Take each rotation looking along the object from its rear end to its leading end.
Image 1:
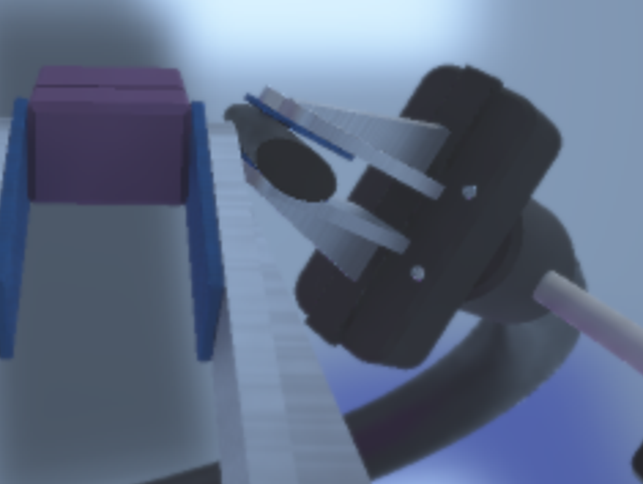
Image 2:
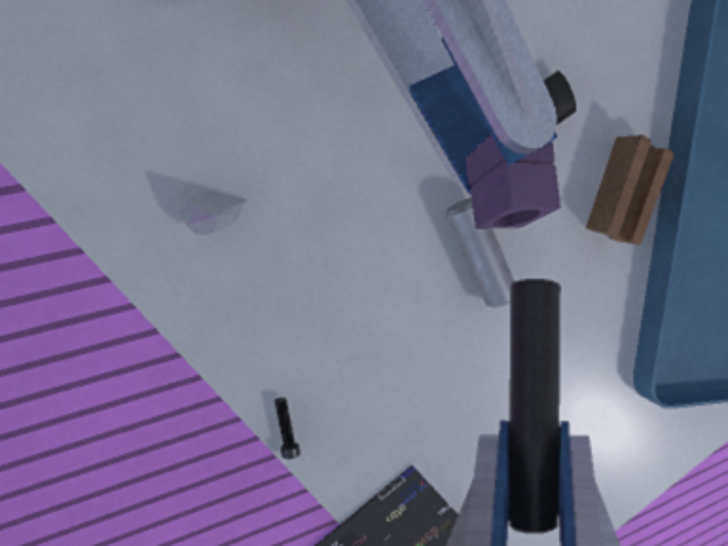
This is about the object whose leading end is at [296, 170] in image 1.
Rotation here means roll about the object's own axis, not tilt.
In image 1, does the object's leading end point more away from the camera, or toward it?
Toward
